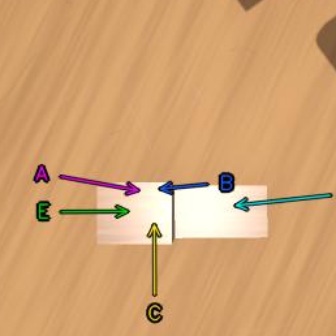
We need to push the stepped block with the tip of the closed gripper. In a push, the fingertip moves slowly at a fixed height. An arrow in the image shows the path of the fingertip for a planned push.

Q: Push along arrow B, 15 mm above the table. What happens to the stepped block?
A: It slides, and turns counterclockwise by about 25° (seen from above).
